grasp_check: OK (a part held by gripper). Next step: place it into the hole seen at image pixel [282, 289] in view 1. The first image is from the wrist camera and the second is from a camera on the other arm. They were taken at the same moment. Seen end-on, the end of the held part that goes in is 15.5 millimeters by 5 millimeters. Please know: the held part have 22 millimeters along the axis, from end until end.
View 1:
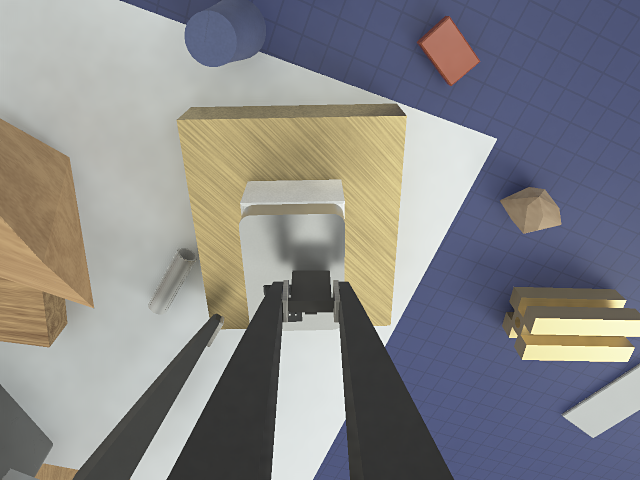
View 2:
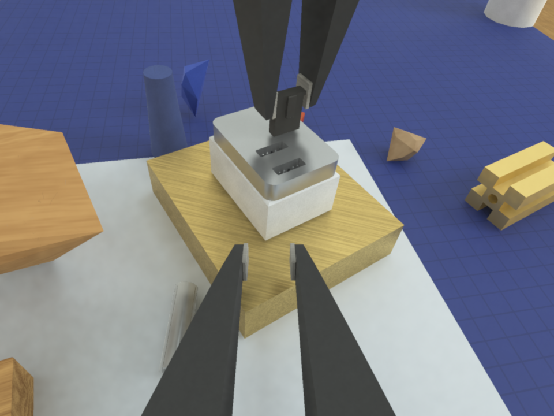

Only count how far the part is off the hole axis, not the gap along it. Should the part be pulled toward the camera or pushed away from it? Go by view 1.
pushed
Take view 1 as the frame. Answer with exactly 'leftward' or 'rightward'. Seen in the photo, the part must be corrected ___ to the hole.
leftward
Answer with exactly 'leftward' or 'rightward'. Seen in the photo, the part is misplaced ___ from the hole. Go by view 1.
rightward
